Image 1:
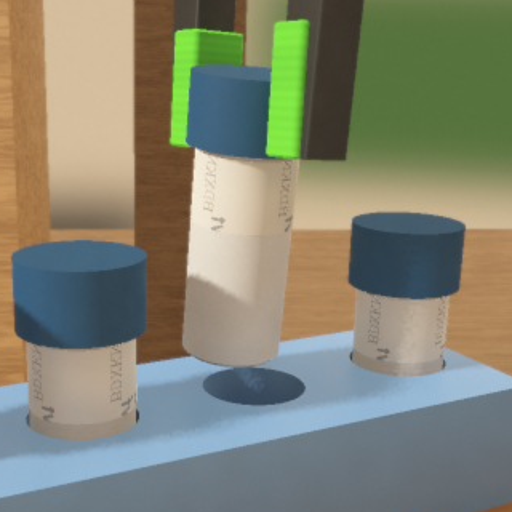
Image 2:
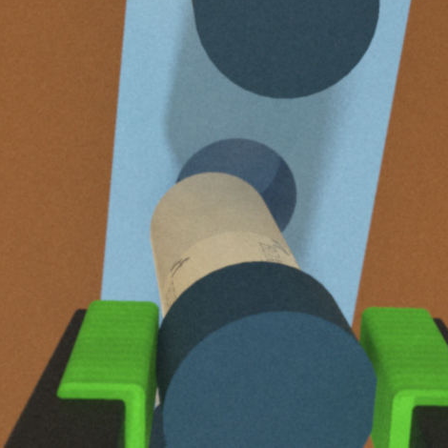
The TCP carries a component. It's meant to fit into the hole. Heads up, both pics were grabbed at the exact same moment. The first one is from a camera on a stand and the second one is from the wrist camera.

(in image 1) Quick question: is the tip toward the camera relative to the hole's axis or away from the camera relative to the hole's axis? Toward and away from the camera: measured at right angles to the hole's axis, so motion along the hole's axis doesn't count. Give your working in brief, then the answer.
Image 1: tip at [230, 349], hole at [253, 385]
Image 2: tip at [210, 228], hole at [235, 197]
Let g be the gap along the axis, d the offset away from image 1's camera, and s the offset to the right in image 1
s ≈ -5.5 mm
In image 1 it looks 7.7 mm out along the axis: 0.93 g + 0.37 d + 0.01 s = 7.7
In image 2 it looks 4.5 mm out along the axis: 0.34 g - 0.69 d - 0.63 s = 4.5
Solving: g = 7.5 mm, d = 2.2 mm
Final answer: away
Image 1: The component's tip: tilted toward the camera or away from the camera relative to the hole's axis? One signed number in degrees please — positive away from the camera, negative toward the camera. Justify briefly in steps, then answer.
If it were straight, the component would be seen about 71° from end-on
It's seen about 67° from end-on
Its tail end leans 71 - 67 = 4° toward the camera, so its tip points away from the camera
Final answer: 4
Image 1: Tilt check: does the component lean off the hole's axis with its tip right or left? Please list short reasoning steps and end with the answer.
Tip at [230, 349]
50 mm back along its center line: [250, 124]
If it were straight, that would be at [236, 122]
The difference has a component of 14.3 px right
At about 4.86 px/mm, that's 14.3 / 4.86 = 2.9 mm
Its tail end leans asin(2.9 / 50) = 3° that way, so its tip points left
Final answer: left
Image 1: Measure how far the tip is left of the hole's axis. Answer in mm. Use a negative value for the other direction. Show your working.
Tip at [230, 349], hole at [253, 385]
Gap along the axis ≈ 7.4 mm
Pushed straight in, it lands at [229, 381]
Its miss has a component of 24.5 px left
Scale that way ≈ 4.47 px/mm
Offset = 24.5 / 4.47 = 5.5 mm
Final answer: 5.5
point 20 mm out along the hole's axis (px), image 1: [256, 299]
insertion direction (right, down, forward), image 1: [-0.02, 0.96, 0.28]
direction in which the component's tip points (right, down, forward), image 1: [-0.07, 0.94, 0.34]
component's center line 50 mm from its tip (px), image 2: [257, 367]
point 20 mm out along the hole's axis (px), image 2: [243, 238]
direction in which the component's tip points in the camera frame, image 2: [-0.18, -0.31, 0.93]
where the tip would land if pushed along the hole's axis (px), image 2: [208, 213]
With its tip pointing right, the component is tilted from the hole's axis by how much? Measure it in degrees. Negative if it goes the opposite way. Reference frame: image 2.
-5
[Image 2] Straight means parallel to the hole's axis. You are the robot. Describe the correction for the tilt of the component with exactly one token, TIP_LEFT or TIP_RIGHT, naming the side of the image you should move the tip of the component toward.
TIP_RIGHT
